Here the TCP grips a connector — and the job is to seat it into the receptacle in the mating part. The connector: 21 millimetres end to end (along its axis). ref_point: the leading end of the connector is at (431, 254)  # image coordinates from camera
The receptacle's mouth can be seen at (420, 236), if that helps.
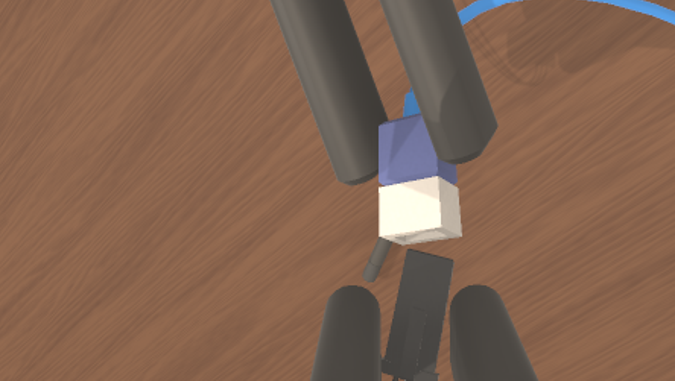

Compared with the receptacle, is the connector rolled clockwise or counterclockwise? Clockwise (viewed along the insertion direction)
Clockwise

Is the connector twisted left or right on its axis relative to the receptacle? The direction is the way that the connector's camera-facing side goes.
Right

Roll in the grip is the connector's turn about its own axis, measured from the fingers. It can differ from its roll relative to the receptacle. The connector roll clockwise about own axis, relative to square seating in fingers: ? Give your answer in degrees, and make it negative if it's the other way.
-7

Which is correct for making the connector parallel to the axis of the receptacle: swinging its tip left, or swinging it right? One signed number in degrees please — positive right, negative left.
-15

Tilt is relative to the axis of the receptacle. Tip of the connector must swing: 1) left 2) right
1

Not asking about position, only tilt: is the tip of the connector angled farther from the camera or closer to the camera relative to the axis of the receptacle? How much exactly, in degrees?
Closer, 7°

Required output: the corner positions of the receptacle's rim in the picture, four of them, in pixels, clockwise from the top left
(393, 237), (436, 230), (448, 235), (405, 242)

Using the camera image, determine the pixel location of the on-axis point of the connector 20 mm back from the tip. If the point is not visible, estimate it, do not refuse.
(409, 370)

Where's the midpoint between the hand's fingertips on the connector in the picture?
(414, 332)

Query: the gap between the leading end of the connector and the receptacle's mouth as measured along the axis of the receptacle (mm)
3.0 mm

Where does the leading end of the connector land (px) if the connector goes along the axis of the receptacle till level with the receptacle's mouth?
(430, 238)
